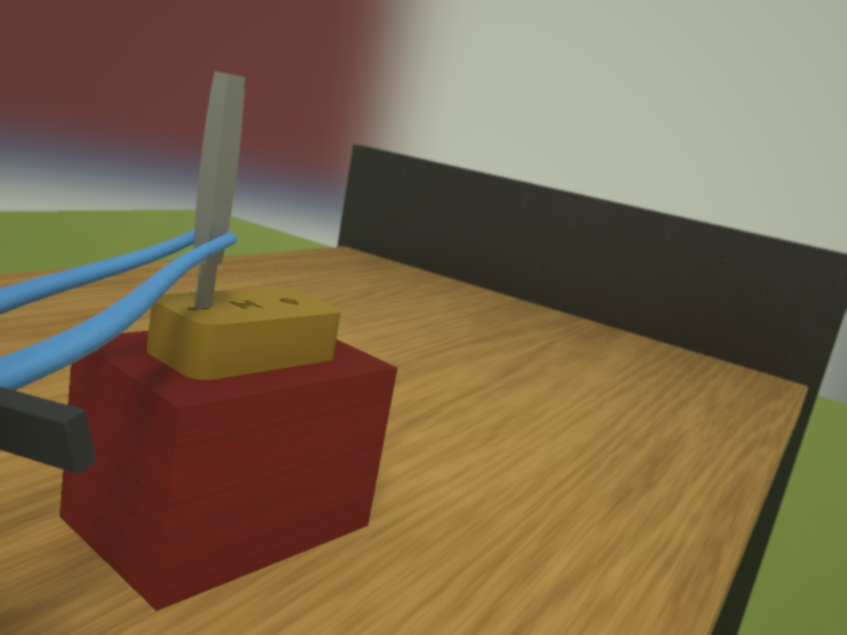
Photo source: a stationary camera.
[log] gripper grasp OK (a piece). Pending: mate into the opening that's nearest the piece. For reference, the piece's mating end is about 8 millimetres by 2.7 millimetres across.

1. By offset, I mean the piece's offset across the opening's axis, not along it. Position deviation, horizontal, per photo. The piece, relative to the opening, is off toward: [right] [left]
Right

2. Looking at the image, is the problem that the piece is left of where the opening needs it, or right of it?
It's right of it.
